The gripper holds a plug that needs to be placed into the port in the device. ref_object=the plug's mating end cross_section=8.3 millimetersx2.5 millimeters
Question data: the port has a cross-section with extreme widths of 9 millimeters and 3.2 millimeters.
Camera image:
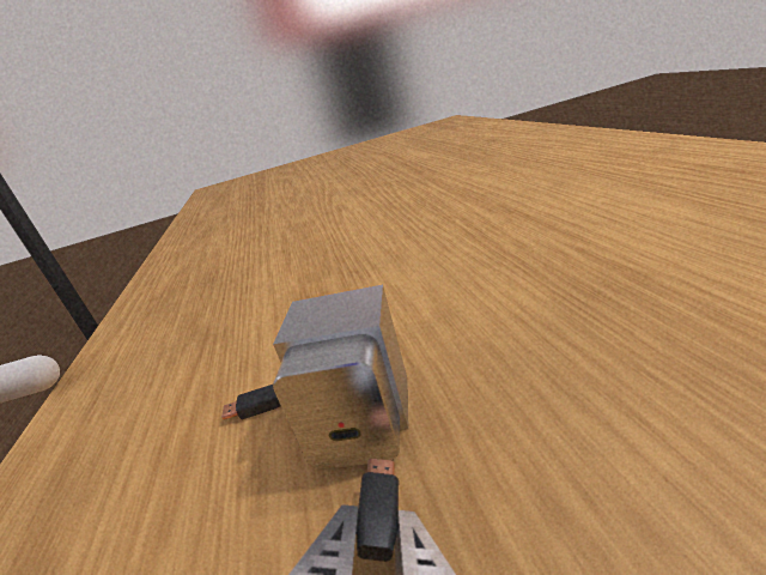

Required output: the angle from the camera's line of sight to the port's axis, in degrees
48
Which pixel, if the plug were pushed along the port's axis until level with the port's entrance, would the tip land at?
(382, 443)
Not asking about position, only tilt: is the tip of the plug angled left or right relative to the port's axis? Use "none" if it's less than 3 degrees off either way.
none
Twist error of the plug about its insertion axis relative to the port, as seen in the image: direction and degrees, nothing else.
clockwise 18°
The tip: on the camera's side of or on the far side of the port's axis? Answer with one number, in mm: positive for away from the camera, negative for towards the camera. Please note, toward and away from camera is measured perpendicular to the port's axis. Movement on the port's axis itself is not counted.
2
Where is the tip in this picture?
(381, 461)
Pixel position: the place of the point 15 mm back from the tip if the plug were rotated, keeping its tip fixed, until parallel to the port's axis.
(379, 506)
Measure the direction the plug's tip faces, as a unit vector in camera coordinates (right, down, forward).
[0.05, -0.45, 0.89]
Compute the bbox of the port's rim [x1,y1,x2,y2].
[331, 429, 358, 439]
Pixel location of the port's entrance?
(344, 434)
